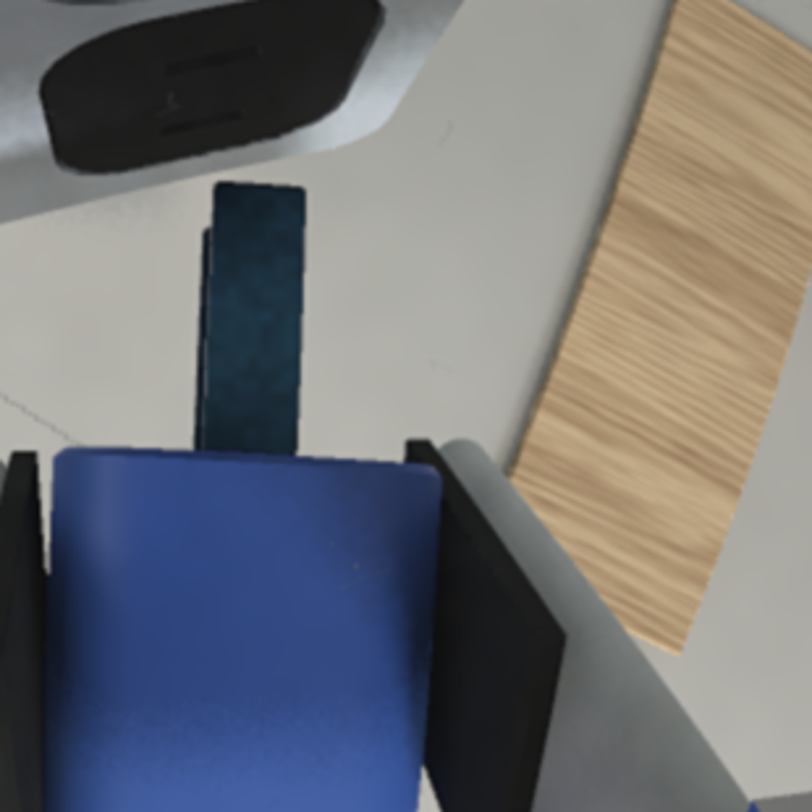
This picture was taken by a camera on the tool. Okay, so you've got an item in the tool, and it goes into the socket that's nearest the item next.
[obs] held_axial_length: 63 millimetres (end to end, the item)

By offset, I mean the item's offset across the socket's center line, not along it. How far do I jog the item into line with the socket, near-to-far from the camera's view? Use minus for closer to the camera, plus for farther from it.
-1.0 mm

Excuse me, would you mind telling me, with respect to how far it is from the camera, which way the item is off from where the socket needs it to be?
Too far from the camera

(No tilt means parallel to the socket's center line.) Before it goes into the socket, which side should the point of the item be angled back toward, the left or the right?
It should be angled back toward the left.

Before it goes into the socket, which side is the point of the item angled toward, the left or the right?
It's angled toward the right.

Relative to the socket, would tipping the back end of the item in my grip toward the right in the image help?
Yes

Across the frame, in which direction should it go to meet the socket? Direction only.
left

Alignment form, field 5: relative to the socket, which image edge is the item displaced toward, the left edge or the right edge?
Right edge
